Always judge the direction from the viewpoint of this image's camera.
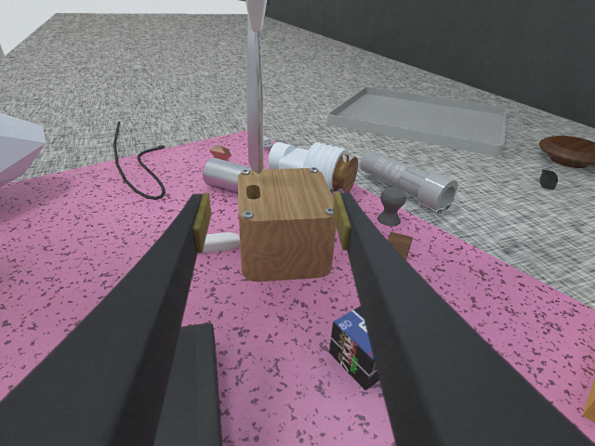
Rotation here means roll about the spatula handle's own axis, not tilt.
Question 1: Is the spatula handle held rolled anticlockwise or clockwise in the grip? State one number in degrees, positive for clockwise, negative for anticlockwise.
-28
